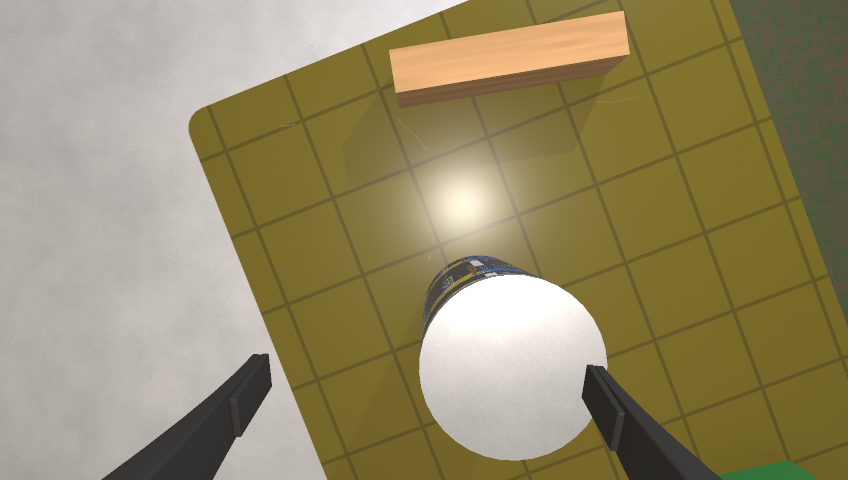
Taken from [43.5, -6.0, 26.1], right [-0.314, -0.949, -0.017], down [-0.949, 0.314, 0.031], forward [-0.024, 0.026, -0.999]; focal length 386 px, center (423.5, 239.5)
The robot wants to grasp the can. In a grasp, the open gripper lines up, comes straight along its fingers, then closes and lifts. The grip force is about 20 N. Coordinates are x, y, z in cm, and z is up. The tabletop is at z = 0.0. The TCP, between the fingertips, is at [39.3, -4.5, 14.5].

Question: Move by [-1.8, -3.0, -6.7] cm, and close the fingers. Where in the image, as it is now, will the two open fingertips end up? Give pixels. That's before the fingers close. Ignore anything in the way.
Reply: [399, 335] and [598, 341]

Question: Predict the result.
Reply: It's held firmly, and lifts cleanly.
